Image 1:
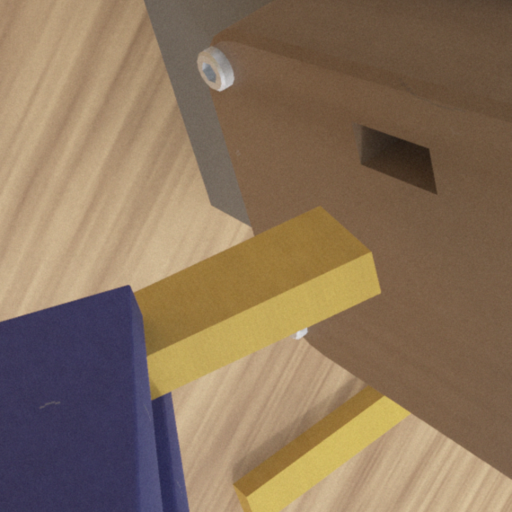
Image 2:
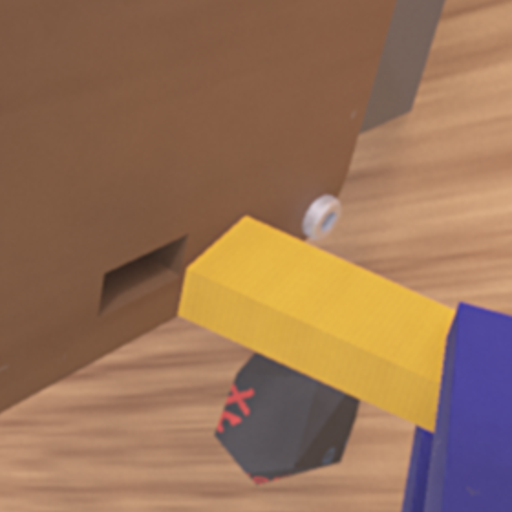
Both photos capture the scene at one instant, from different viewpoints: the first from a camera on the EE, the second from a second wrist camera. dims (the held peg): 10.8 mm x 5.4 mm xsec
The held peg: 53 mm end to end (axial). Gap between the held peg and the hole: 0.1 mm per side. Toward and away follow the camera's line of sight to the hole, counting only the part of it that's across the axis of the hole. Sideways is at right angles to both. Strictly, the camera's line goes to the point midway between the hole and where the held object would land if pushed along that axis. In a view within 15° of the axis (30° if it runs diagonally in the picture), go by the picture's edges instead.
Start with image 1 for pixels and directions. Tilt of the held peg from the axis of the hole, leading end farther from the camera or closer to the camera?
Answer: Closer
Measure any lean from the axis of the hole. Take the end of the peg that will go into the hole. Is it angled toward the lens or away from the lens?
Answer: Toward the lens
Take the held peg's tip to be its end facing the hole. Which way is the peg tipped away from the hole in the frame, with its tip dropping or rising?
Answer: dropping
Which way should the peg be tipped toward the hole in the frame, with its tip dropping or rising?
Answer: rising
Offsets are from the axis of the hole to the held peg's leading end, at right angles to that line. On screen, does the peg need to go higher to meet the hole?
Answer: Yes
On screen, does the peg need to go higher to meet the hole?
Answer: Yes
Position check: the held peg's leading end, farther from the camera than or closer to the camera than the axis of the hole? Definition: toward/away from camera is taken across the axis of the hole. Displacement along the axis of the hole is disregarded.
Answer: Farther
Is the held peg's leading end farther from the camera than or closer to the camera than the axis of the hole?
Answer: Farther
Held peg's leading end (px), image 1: (349, 247)
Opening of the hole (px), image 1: (393, 157)
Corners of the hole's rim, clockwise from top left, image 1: (351, 121), (429, 148), (437, 195), (360, 164)
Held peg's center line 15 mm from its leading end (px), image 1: (220, 308)
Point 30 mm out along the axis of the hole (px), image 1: (159, 309)
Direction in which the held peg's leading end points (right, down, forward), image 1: [0.91, -0.42, 0.02]
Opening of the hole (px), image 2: (144, 275)
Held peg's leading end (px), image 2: (212, 264)
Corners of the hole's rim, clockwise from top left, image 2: (103, 273), (188, 233), (180, 276), (97, 318)
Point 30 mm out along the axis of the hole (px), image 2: (384, 441)
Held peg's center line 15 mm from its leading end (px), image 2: (357, 329)
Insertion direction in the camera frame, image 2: [-0.82, -0.50, 0.26]
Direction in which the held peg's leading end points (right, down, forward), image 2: [-0.91, -0.41, 0.07]
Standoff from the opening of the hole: 8 mm
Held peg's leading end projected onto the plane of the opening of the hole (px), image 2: (150, 222)
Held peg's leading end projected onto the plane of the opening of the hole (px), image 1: (406, 209)
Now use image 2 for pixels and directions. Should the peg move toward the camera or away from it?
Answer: away
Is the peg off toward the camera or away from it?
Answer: toward
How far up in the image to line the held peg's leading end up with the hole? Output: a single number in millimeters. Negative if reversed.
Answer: -5
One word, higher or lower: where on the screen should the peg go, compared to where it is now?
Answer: lower
